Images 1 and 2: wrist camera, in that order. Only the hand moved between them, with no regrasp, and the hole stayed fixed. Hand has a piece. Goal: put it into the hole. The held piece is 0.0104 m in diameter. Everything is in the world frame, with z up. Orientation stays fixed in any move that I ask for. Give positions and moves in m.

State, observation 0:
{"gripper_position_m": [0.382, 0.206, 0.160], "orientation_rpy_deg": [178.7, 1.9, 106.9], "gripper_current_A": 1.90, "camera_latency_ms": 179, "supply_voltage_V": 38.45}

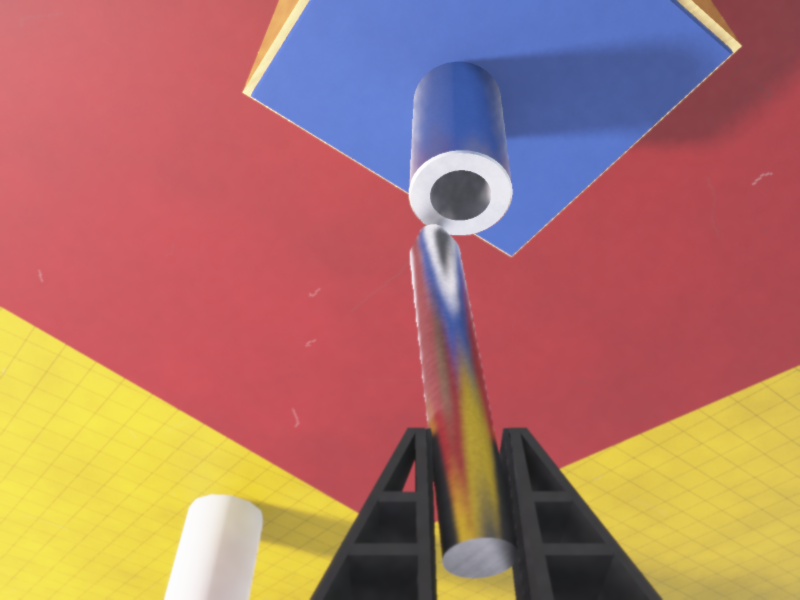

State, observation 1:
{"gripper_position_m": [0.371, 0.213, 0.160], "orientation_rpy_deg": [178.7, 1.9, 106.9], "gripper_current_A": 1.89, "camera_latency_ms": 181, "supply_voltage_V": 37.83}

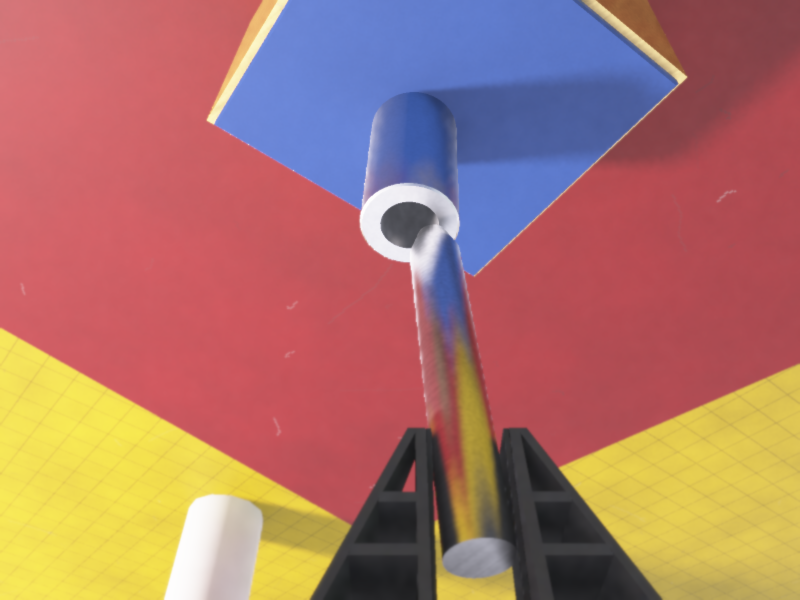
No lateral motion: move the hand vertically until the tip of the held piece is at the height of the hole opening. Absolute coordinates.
[0.371, 0.213, 0.157]
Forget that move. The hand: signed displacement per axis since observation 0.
[-0.011, 0.007, 0.000]
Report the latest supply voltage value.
37.83 V
